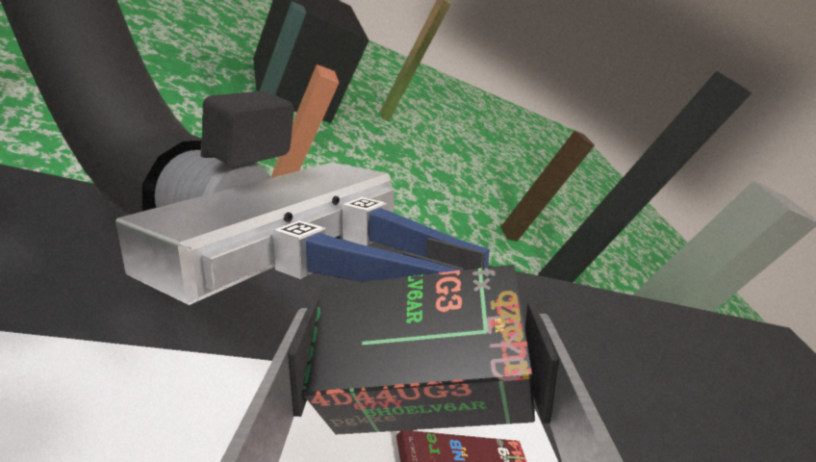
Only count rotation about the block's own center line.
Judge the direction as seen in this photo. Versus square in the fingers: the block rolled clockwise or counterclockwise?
counterclockwise
